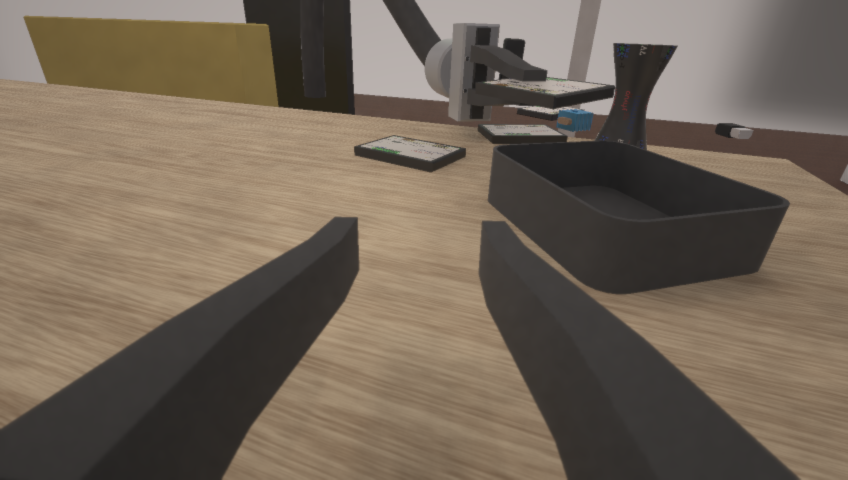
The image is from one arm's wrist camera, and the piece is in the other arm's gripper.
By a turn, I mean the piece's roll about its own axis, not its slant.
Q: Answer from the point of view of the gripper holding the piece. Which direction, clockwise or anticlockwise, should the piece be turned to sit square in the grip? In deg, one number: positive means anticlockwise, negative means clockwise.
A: +4
